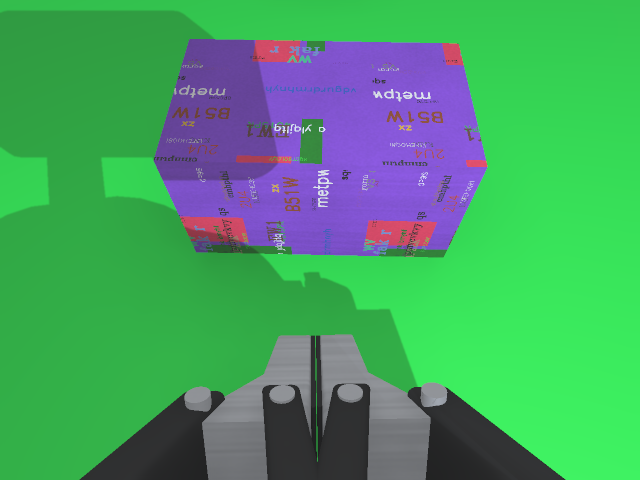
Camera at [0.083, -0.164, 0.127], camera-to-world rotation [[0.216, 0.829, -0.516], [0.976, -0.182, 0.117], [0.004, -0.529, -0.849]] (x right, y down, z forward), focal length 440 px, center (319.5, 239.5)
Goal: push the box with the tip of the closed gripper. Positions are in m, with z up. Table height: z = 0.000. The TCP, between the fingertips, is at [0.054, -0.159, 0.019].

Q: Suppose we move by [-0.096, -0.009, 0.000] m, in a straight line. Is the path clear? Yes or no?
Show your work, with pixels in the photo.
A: Path of the gripper's tip: [316, 374] to [234, 111]
Height above the table: 0.019 m to 0.019 m
After 0.040 m, a finger hits the box at [302, 205].
Answer: No

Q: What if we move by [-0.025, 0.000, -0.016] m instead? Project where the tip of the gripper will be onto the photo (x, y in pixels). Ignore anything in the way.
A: [298, 306]
